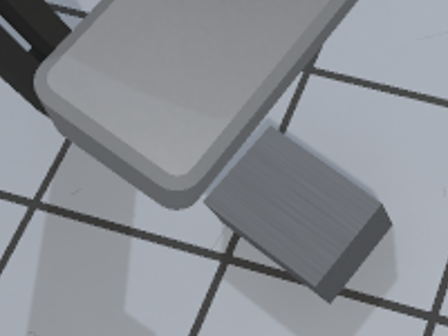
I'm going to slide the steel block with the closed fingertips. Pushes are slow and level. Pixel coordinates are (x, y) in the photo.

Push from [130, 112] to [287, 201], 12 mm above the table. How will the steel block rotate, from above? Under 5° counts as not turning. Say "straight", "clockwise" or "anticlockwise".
straight
